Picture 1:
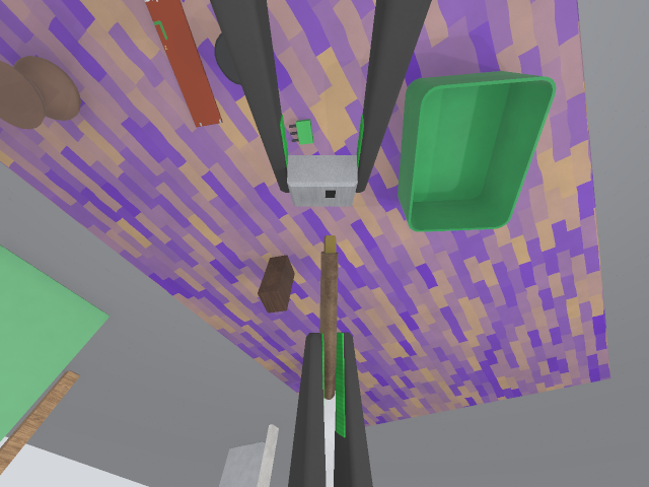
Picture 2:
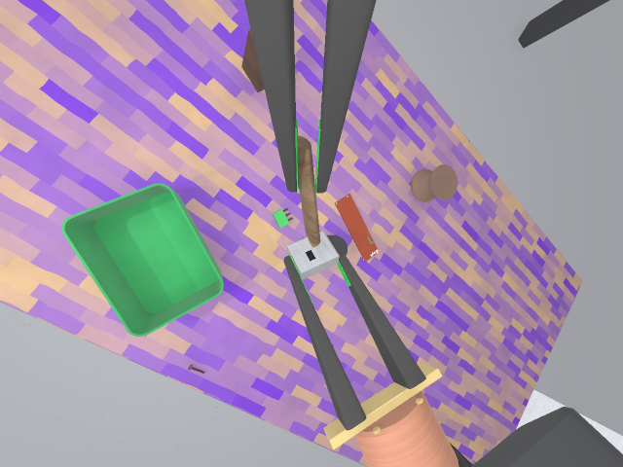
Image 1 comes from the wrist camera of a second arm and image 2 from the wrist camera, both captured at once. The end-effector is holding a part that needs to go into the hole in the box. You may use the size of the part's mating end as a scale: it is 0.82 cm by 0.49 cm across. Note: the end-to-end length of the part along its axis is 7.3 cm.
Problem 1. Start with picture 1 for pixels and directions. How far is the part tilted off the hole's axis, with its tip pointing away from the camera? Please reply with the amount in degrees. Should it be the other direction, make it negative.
-17.7
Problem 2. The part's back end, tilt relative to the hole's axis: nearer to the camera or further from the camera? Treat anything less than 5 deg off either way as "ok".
further
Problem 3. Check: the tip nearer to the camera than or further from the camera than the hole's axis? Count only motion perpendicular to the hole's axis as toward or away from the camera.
nearer
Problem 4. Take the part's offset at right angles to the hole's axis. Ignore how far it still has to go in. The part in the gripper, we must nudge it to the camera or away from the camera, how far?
Away from the camera, 3.0 mm.
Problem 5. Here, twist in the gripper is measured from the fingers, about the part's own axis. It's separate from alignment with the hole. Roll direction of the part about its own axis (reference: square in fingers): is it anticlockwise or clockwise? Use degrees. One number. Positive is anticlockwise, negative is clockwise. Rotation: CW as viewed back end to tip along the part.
+21.8
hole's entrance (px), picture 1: [330, 194]
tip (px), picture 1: [330, 235]
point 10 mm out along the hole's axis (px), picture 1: [330, 212]
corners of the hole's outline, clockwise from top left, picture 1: [325, 190], [335, 190], [335, 197], [325, 197]
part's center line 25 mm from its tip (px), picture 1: [328, 288]
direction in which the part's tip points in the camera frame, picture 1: [0.02, -1.00, -0.04]
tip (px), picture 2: [313, 243]
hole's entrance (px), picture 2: [310, 255]
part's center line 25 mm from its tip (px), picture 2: [310, 215]
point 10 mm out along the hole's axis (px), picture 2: [310, 249]
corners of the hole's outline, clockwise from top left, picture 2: [305, 252], [311, 249], [315, 258], [310, 261]
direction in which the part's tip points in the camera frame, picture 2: [0.09, 0.75, 0.66]
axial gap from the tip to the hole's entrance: 22.6 mm
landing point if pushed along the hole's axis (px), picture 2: [312, 258]
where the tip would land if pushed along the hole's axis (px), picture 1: [329, 191]
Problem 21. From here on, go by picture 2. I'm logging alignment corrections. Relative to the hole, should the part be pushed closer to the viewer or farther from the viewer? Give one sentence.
It should be pushed farther from the viewer.
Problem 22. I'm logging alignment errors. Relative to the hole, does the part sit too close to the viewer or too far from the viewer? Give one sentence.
It sits too close to the viewer.
